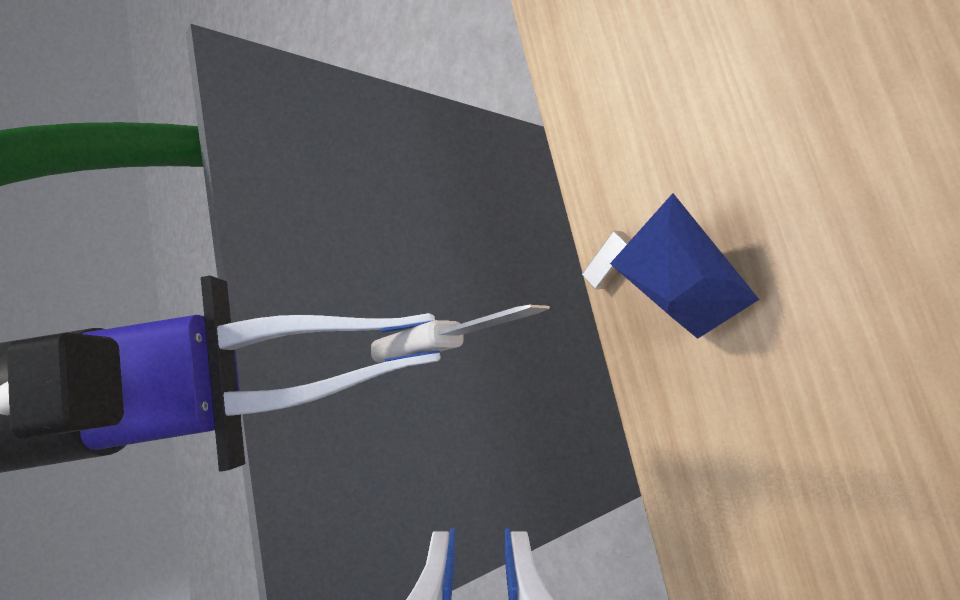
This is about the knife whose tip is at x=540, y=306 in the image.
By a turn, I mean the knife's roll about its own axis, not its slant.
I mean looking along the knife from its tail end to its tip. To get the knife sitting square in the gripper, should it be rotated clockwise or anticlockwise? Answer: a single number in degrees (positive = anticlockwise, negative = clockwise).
-6
